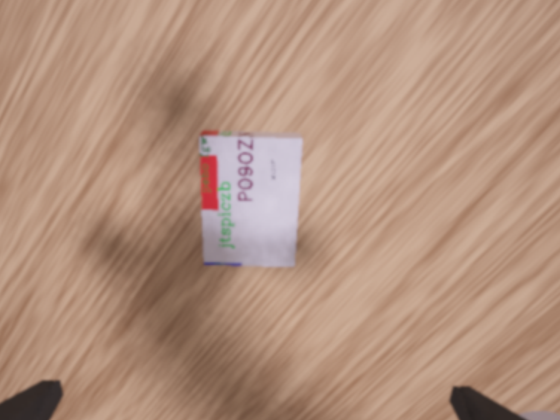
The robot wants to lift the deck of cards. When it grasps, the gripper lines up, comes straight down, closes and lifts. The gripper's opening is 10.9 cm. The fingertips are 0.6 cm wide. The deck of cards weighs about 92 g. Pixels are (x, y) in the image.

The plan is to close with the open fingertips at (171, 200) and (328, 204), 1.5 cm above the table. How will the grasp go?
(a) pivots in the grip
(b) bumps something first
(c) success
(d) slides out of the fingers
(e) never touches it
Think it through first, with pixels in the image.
Way in: clear.
The fingers overlap it by 0.3 cm from their tips.
Width at the pads: 6.5 cm
Once gripped, the pads press on it head-on.
Weight: about 92 g
Center of mass: (250, 201), 0.1 cm horizontally from the middle of where it's gripped
The pads can hold that.
Answer: c
